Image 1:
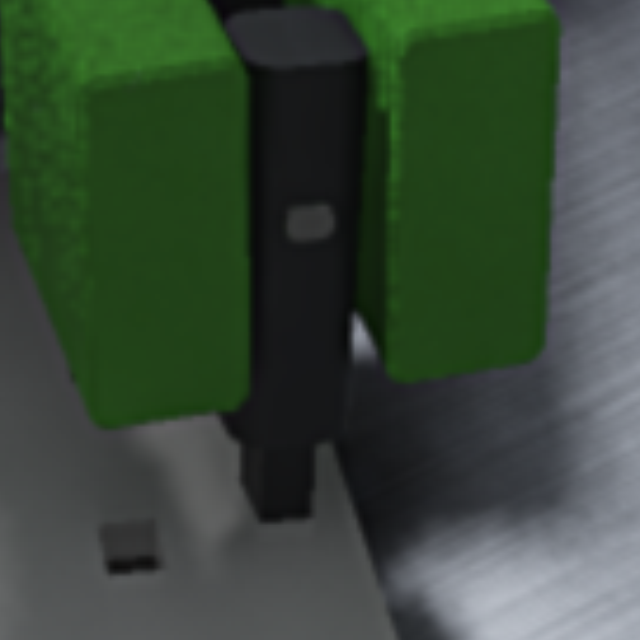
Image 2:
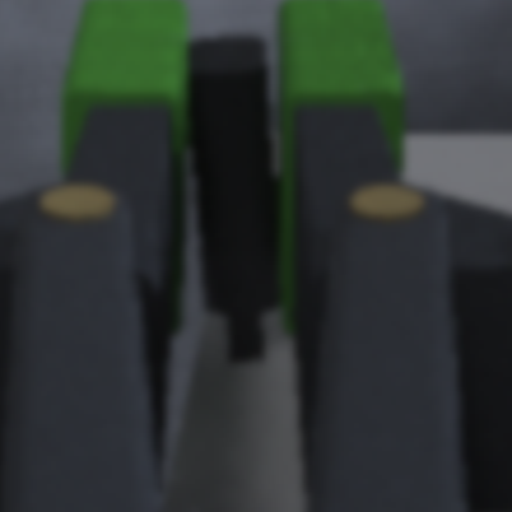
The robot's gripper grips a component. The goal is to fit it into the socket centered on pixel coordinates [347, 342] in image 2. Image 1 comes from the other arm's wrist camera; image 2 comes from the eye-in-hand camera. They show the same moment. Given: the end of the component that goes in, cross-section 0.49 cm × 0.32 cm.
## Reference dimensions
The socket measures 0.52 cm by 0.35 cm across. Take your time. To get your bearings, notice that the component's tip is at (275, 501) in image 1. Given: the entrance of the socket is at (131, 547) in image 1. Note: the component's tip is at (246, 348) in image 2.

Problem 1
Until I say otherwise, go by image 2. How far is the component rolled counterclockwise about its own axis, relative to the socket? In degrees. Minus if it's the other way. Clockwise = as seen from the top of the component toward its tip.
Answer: 5
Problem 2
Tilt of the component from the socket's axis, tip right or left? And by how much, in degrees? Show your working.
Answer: Tip at (246, 348)
20 mm back along its center line: (232, 156)
If it were straight, that would be at (247, 150)
The difference has a component of 14.0 px left
At about 11.66 px/mm, that's 14.0 / 11.66 = 1.2 mm
Its top leans asin(1.2 / 20) = 3° that way, so its tip points right
So: right, 3 degrees
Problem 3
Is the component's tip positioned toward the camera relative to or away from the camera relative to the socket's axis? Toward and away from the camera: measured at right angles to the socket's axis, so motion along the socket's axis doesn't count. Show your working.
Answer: Image 2: tip at (246, 348), socket at (347, 342)
Image 1: tip at (275, 501), socket at (131, 547)
Let g be the gap along the axis, d the offset away from image 2's camera, and s the offset to the right in image 2
s ≈ -9.0 mm
In image 2 it looks -0.8 mm out along the axis: 0.88 g + 0.48 d + 0.01 s = -0.8
In image 1 it looks 2.4 mm out along the axis: 0.81 g - 0.58 d - 0.1 s = 2.4
Solving: g = 0.3 mm, d = -2.1 mm
So: toward
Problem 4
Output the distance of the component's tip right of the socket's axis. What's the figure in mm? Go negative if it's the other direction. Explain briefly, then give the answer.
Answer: Tip at (246, 348), socket at (347, 342)
Gap along the axis ≈ 0.4 mm
Pushed straight in, it lands at (246, 352)
Its miss has a component of 100.7 px left
Scale that way ≈ 11.15 px/mm
Offset = 100.7 / 11.15 = 9.0 mm
So: -9.0
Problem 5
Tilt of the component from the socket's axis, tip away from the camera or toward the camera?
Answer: away
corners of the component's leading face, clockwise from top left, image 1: (238, 483), (290, 478), (312, 520), (259, 525)
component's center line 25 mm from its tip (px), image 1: (293, 117)
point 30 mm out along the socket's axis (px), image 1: (114, 97)
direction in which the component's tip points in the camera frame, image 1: [0.04, 0.84, 0.54]
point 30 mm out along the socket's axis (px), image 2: (353, 40)
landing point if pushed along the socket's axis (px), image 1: (275, 507)
